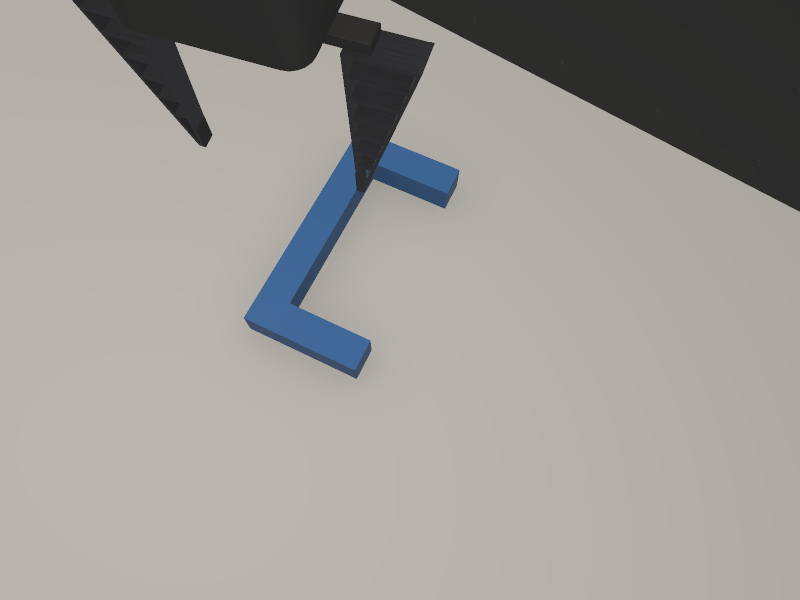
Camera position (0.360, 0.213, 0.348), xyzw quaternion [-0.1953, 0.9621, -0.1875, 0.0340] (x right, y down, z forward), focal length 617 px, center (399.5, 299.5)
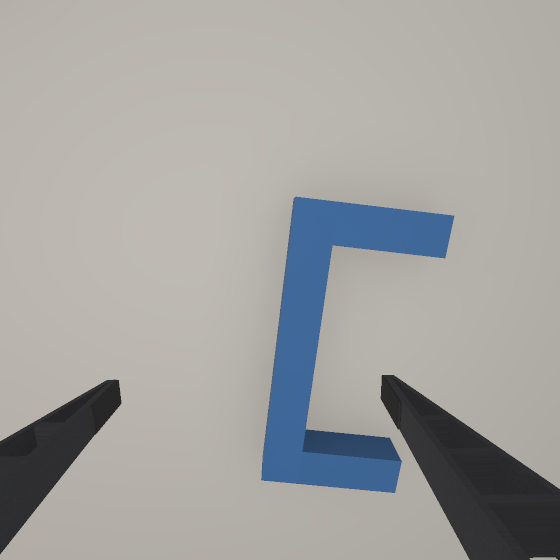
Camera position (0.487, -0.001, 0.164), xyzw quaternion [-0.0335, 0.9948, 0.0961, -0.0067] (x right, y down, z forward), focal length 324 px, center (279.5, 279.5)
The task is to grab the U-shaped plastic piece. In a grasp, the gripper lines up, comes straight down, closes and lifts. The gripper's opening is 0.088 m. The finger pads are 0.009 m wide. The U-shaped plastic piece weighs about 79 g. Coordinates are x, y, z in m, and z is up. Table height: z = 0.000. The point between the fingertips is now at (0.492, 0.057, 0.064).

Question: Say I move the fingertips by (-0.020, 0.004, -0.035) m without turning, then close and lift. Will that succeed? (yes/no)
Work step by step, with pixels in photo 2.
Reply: Open fingertips: (204, 360) and (400, 357)
Their height above the table: 0.028 m
Way in: clear.
Between the pads: nothing. They close 0.010 m short of it.
Answer: no

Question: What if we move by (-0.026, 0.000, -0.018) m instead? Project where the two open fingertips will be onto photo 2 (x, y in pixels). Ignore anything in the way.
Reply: (209, 370) and (432, 367)

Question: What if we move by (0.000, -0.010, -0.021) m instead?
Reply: (145, 339) and (367, 335)

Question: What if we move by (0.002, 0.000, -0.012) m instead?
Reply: (129, 373) and (365, 369)

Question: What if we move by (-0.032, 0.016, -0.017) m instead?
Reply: (222, 409) and (441, 405)

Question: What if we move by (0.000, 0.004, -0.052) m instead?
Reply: (170, 343) and (347, 340)

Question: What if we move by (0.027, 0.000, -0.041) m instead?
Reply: (103, 340) and (294, 337)

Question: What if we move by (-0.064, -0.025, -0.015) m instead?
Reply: (310, 319) and (546, 315)
